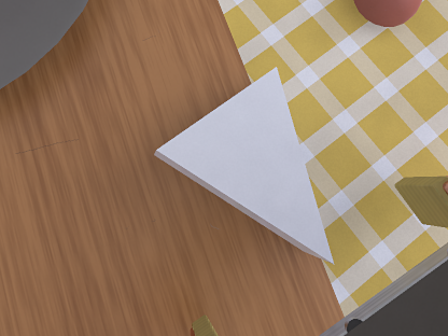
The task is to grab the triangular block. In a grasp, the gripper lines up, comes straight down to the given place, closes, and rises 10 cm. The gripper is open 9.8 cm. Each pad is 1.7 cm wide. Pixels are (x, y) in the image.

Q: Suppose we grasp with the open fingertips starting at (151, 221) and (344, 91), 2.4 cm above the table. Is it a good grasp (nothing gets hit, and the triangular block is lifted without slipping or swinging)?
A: Yes.
